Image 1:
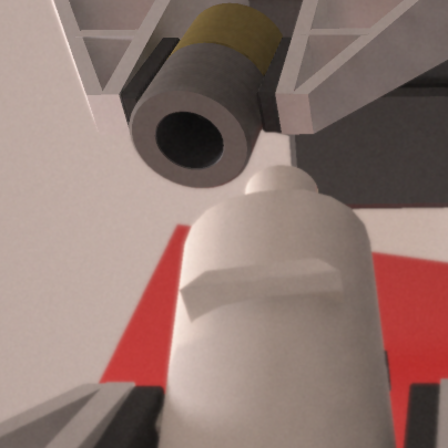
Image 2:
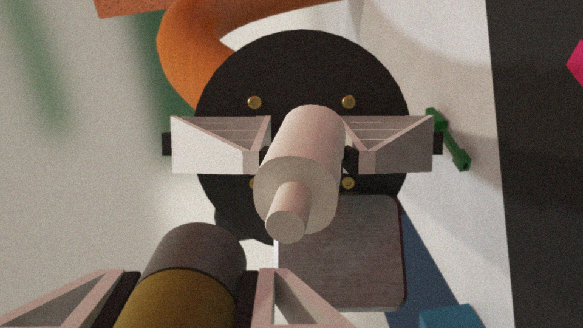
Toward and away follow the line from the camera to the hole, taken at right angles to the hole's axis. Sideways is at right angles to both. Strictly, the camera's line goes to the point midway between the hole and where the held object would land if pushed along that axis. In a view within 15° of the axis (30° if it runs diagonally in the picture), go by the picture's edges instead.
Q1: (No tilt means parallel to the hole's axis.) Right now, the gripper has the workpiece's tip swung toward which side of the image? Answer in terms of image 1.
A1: Left

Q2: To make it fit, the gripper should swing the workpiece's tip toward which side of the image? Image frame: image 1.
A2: Right

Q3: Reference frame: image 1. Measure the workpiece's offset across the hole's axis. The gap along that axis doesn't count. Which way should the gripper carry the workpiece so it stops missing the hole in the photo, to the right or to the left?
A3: It should carry it to the left.

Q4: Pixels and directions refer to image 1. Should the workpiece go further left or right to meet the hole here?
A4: left

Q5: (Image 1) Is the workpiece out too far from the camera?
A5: No

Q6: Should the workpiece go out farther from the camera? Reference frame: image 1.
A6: Yes

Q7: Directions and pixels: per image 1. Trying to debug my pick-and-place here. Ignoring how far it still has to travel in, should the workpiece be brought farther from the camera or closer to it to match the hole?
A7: Farther
